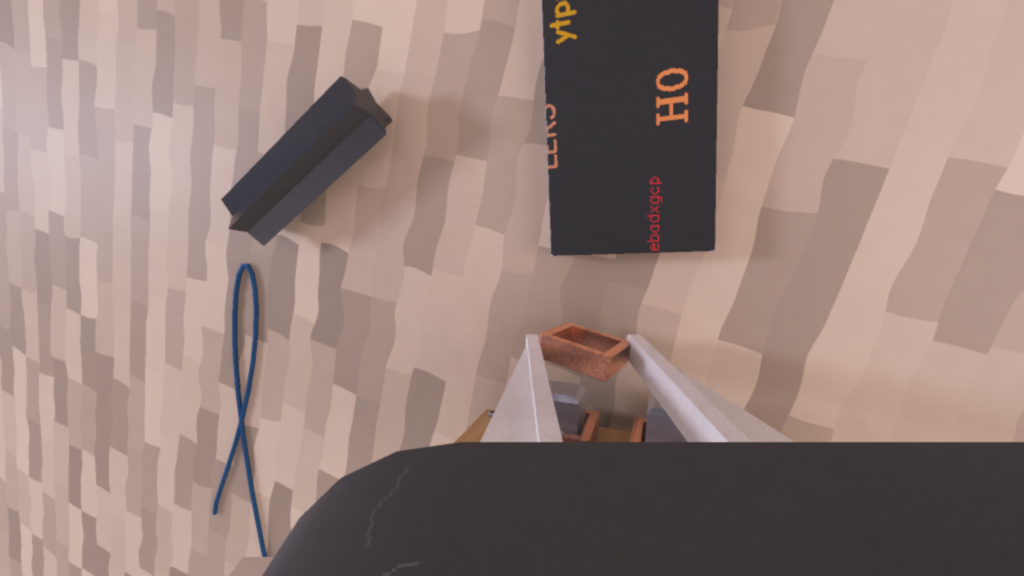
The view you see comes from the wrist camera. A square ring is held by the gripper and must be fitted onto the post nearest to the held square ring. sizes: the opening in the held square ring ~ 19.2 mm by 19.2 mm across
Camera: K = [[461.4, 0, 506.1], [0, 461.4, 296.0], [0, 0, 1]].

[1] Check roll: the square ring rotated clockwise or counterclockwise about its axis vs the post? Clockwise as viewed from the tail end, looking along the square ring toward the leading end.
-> clockwise
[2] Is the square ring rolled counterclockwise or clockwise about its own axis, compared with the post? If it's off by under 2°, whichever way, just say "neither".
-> clockwise
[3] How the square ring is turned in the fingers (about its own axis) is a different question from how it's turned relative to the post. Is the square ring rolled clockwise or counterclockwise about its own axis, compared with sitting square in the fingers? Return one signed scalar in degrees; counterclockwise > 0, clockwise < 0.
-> -30.8
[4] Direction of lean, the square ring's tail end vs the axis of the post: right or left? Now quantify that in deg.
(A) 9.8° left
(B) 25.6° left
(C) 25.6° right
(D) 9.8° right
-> D
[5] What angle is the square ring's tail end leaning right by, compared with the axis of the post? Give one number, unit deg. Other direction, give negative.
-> 9.8
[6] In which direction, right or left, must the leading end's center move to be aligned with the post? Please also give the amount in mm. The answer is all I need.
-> left, 7.4 mm
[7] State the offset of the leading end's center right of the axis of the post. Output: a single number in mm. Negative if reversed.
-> 7.4
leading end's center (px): [582, 360]
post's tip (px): [560, 387]
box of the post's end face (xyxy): [539, 379, 580, 396]
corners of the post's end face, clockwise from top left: [547, 379], [580, 384], [574, 396], [539, 391]
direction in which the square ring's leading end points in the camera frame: [-0.17, 0.96, 0.22]
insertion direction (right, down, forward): [-0.01, 0.99, 0.17]
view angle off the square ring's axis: 71.5°
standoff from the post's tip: 11.1 mm
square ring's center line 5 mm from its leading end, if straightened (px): [582, 346]
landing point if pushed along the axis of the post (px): [581, 390]
